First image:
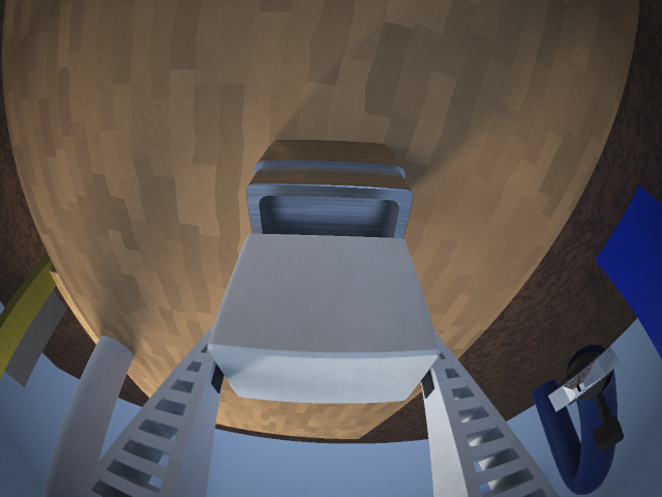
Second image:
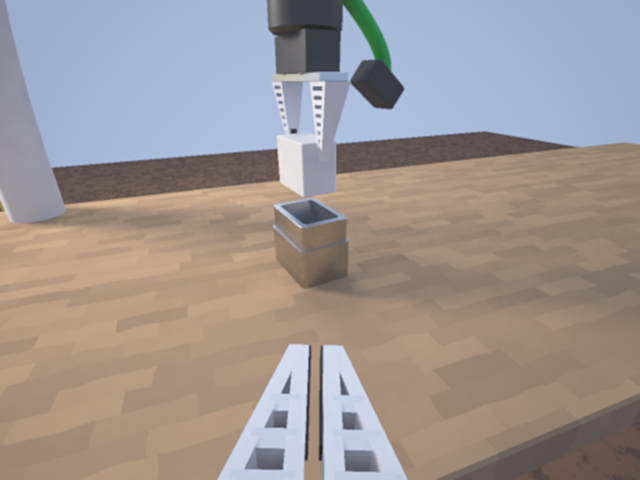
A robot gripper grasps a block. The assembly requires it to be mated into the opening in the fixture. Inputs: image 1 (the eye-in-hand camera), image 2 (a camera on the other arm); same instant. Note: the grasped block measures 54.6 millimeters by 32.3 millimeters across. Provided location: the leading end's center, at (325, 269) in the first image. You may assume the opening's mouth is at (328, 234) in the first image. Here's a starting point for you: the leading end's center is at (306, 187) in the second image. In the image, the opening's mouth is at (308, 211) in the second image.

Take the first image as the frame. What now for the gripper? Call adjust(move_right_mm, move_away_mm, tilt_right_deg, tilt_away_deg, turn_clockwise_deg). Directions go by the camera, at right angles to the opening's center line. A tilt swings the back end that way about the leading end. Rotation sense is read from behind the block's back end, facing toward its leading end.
adjust(1.1, 0.1, 0, 0, 0)

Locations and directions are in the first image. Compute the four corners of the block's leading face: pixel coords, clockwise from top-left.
(249, 234), (403, 239), (387, 298), (260, 294)

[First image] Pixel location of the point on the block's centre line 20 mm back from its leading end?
(324, 312)

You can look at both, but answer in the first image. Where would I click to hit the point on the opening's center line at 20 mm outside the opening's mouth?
(327, 264)

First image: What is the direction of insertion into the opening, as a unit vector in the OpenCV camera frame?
[0.01, -0.62, 0.78]

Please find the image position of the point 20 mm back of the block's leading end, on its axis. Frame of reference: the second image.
(306, 165)

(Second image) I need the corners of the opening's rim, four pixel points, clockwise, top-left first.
(279, 205), (311, 199), (340, 217), (304, 225)

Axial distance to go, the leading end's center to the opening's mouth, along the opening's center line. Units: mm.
23.1 mm

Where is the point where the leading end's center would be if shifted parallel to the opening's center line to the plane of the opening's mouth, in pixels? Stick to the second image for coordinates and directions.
(307, 210)

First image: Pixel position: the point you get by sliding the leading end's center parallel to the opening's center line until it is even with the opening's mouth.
(325, 233)

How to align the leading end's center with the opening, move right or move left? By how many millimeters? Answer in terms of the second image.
Right, 0.4 mm

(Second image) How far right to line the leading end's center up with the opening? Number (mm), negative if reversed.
0.4
